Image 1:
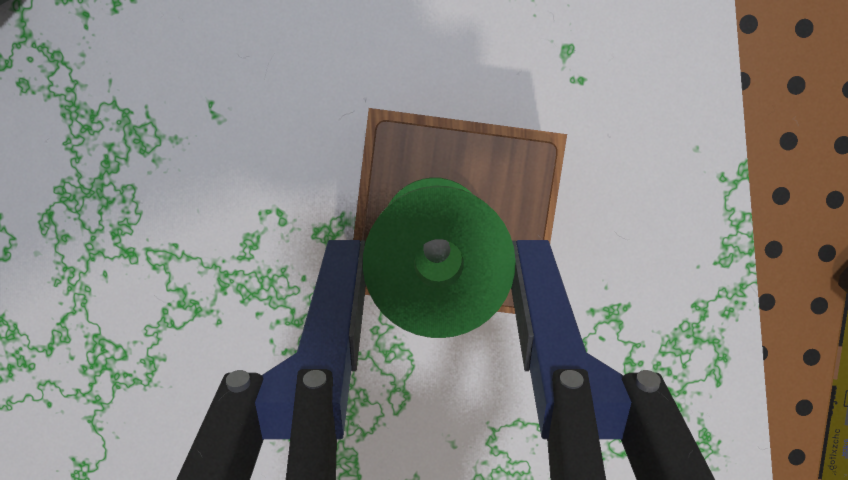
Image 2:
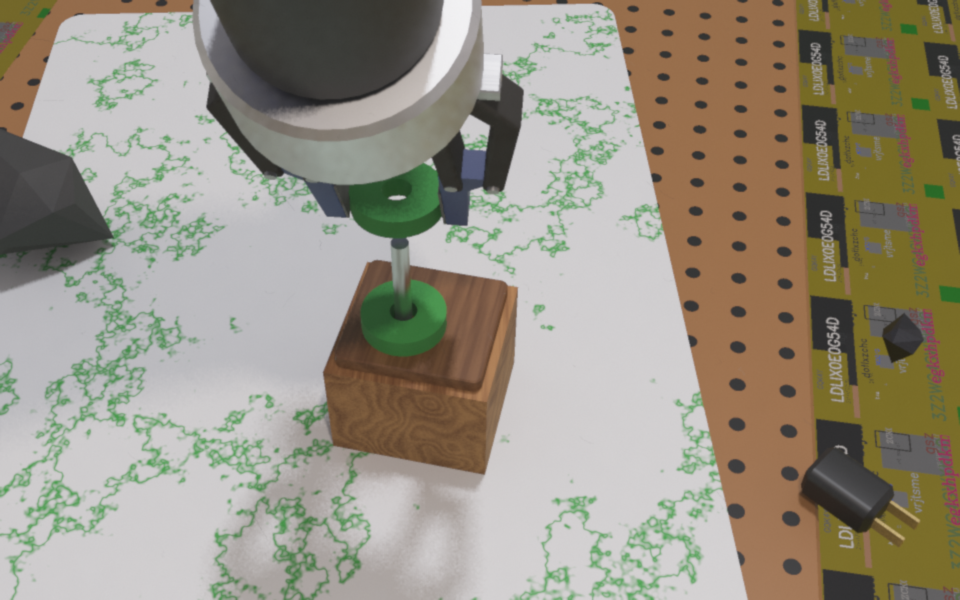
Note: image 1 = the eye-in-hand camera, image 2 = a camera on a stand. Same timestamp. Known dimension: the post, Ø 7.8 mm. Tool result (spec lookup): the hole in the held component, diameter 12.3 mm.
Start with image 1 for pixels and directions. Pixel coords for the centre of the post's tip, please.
[436, 249]
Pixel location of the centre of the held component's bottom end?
[438, 258]
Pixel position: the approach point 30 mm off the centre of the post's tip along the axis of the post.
[439, 267]
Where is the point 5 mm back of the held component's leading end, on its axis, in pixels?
[438, 261]
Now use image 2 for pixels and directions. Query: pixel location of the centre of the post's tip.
[399, 242]
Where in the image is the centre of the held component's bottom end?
[397, 206]
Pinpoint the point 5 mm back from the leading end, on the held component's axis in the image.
[397, 196]
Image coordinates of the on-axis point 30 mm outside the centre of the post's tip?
[396, 188]
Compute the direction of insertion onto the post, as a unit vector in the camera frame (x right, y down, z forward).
[-0.01, 0.67, 0.74]
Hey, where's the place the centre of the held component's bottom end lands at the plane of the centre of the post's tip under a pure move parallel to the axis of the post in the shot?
[399, 241]
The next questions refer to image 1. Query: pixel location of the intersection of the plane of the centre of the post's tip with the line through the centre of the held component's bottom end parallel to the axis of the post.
[436, 247]
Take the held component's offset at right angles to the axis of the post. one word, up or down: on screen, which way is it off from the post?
up
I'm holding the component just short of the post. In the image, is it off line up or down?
up
